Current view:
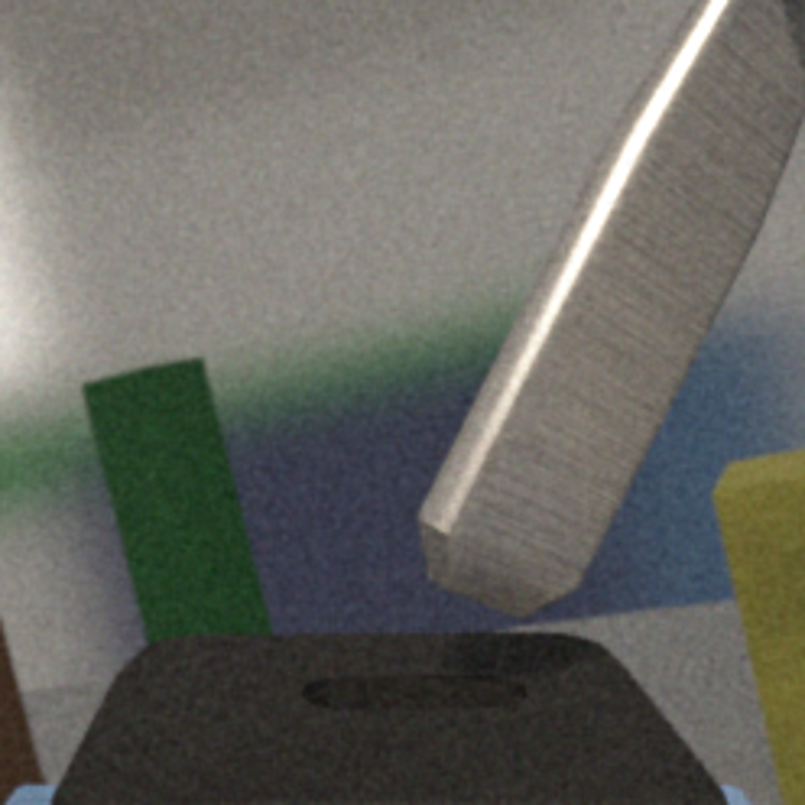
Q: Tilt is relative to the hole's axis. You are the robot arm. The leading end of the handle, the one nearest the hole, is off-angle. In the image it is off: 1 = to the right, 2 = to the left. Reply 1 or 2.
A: 2
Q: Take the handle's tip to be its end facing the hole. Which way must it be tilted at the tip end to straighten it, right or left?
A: right
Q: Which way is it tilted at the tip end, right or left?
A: left
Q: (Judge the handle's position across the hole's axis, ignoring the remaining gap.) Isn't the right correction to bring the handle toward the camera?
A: No
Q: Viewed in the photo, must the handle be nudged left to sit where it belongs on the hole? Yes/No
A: Yes
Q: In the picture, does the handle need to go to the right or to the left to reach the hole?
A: It needs to go to the left.
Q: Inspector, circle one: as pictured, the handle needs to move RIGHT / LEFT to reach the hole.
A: Left
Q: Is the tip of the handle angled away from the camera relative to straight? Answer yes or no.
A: no
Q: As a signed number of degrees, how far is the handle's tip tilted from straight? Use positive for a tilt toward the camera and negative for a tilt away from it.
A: +7°
